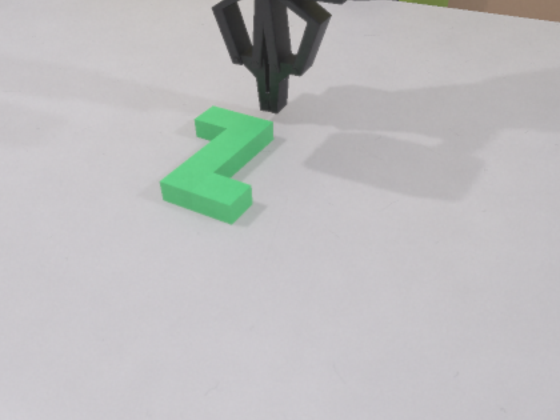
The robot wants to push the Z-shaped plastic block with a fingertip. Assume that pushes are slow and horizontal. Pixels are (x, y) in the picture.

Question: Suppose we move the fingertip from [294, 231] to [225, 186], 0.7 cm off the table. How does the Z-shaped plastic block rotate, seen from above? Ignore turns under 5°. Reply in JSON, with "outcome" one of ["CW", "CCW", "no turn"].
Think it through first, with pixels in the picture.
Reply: In the picture, it goes mostly left.
The center of mass is at [221, 158].
The push's line passes below the center of mass.
Pushing left, below the center of mass, turns it clockwise.
Answer: {"outcome": "CW"}
